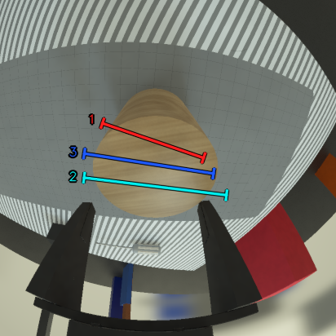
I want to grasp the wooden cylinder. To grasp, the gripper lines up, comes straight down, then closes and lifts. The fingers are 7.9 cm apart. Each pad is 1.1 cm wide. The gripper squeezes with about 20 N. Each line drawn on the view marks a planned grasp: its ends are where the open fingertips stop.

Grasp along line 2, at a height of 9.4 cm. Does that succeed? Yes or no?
No
